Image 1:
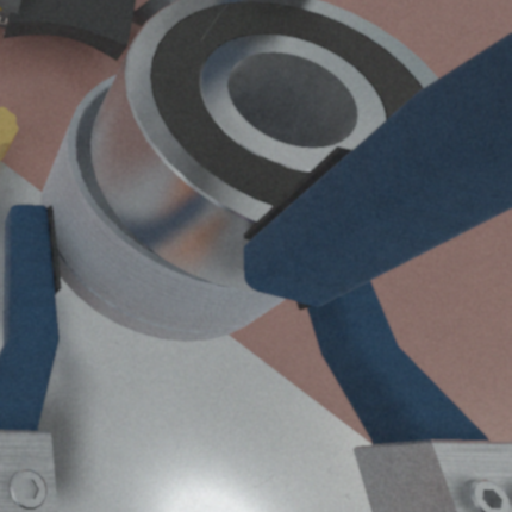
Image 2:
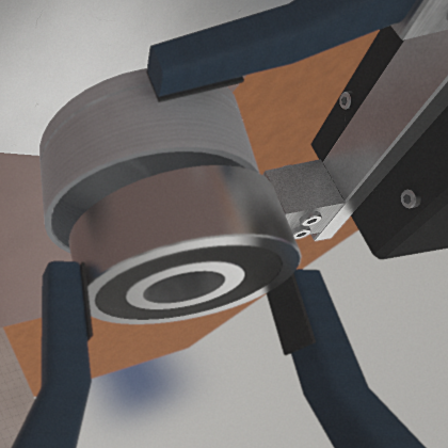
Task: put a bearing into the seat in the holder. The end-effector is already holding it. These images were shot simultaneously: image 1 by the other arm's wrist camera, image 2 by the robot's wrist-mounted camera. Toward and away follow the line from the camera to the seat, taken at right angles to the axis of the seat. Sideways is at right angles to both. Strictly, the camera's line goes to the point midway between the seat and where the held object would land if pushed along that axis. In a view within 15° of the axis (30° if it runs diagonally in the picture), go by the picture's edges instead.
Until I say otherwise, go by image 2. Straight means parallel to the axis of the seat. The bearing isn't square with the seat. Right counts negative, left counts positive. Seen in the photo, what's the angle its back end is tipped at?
-3.5°
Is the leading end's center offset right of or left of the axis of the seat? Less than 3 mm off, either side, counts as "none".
Right
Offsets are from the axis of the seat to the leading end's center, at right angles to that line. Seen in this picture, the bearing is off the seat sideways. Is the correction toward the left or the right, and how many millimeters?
Toward the left, 3.7 mm
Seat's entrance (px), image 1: [208, 162]
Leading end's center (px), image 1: [230, 163]
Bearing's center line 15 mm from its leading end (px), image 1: [285, 104]
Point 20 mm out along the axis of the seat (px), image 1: [276, 77]
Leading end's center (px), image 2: [165, 227]
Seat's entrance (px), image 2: [146, 215]
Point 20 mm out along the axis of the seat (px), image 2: [160, 287]
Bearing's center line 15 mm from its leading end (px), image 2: [181, 282]
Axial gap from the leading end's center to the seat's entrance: 4.3 mm
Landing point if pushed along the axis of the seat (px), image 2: [162, 212]
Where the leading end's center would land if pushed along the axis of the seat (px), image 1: [217, 178]
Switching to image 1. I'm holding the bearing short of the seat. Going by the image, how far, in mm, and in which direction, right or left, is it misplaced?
2.8 mm, right
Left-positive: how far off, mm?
-2.8 mm
